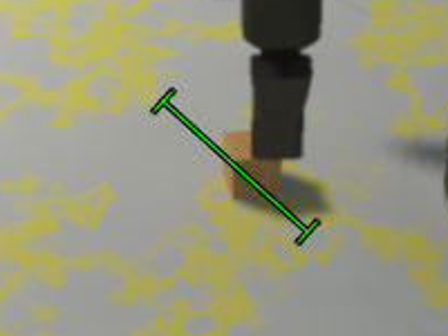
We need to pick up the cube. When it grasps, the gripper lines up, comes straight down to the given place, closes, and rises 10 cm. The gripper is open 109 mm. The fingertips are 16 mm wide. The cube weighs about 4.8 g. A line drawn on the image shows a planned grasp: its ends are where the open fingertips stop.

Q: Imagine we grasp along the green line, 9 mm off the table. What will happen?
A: It's held firmly, and lifts cleanly.
